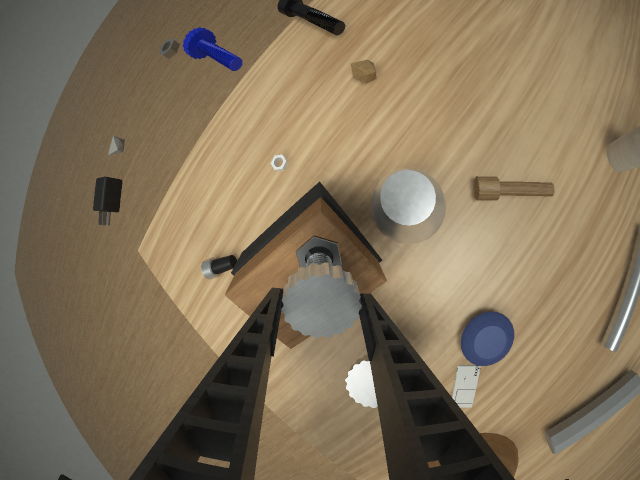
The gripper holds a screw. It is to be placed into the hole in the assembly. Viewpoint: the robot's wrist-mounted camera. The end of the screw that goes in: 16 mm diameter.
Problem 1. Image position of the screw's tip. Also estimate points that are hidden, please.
[319, 263]

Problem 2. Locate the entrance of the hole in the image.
[319, 259]

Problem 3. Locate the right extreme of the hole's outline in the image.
[333, 258]

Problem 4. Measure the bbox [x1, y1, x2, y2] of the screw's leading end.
[307, 252, 331, 273]

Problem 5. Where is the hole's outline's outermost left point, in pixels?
[305, 259]

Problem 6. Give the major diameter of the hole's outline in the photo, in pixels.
28

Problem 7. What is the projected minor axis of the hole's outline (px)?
25

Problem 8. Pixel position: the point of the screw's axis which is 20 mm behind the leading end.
[320, 281]

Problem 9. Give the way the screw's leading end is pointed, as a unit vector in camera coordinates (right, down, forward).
[-0.03, -0.41, 0.91]

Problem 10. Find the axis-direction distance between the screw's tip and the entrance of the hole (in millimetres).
2.0

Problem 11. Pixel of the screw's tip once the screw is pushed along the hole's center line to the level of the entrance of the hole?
[319, 262]

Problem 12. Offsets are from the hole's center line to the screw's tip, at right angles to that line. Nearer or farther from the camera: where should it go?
nearer

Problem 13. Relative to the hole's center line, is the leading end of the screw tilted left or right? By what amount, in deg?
1° left

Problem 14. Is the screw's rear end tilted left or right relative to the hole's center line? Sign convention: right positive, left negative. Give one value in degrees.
1

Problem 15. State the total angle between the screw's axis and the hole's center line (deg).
3
